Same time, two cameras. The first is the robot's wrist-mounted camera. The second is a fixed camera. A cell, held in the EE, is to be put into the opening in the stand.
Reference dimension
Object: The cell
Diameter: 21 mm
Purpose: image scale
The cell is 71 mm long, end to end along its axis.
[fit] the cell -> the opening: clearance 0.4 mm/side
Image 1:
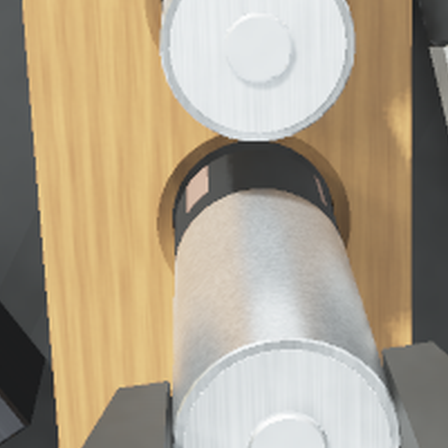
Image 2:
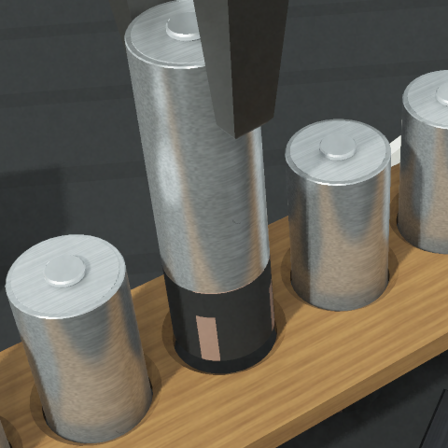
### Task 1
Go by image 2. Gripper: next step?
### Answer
It's lined up and straight, so push it straight in.
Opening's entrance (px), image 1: (254, 223)
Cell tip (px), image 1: (254, 226)
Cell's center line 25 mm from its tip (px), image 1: (263, 287)
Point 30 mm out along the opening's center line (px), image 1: (265, 297)
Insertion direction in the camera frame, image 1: [-0.05, -0.35, 0.93]
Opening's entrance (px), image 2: (224, 326)
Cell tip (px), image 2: (223, 323)
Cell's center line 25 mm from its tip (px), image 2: (213, 234)
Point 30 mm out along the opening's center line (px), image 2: (210, 219)
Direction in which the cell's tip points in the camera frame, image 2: [0.03, 0.73, 0.68]
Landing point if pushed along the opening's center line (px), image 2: (224, 326)
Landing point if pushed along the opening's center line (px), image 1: (254, 224)
